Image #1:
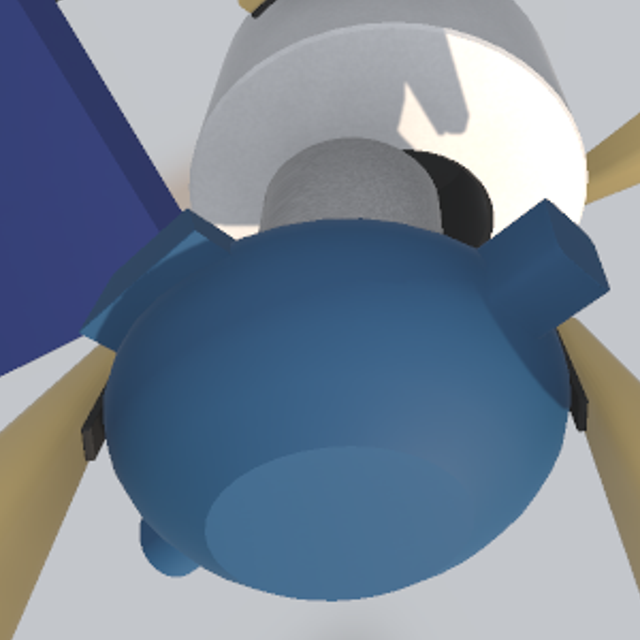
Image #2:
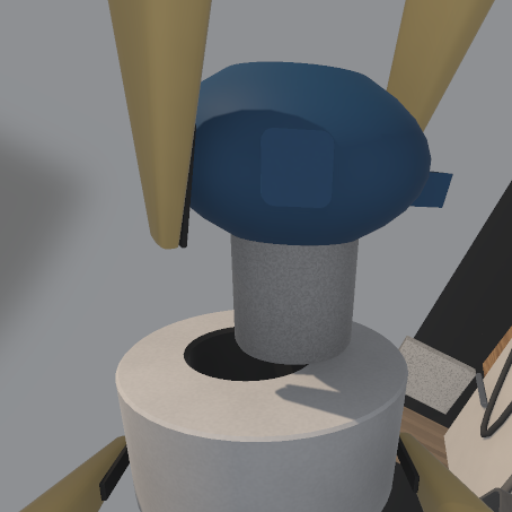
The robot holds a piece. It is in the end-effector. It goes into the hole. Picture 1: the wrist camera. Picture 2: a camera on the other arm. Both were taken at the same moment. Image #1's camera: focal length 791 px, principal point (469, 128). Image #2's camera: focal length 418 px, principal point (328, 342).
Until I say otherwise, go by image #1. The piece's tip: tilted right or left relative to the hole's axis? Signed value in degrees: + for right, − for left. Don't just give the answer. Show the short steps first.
Tip at (352, 205)
50 mm back along its center line: (343, 493)
If it were straight, that would be at (343, 493)
The difference has a component of 0.0 px right
At about 9.47 px/mm, that's 0.0 / 9.47 = 0.0 mm
Its tail end leans asin(0.0 / 50) = 0° that way
Answer: 0
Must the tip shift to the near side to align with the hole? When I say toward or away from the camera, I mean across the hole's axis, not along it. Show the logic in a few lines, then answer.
Image #1: tip at (352, 205), hole at (403, 225)
Image #2: tip at (293, 339), hole at (251, 349)
Let g be the gap along the axis, d the offset away from image #1's camera, and s the offset to the right in image #1
s ≈ -8.2 mm
In image #1 it looks -3.6 mm out along the axis: 0.63 g + 0.77 d + 0.04 s = -3.6
In image #2 it looks 2.0 mm out along the axis: 0.91 g + 0.33 d - 0.27 s = 2.0
Solving: g = 1.9 mm, d = -5.8 mm
Answer: no
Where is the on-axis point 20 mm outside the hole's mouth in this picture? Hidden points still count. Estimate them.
(408, 312)
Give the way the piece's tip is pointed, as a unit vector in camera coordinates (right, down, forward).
[-0.10, -0.53, 0.84]
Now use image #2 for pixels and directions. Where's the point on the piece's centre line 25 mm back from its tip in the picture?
(295, 234)
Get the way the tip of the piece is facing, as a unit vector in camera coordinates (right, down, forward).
[-0.05, 0.91, 0.40]
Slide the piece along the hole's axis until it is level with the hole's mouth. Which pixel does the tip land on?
(293, 347)
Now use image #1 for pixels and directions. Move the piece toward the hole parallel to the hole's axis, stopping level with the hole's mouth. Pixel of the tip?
(353, 198)
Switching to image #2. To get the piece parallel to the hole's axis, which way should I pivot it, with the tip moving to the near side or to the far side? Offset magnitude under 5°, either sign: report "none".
none
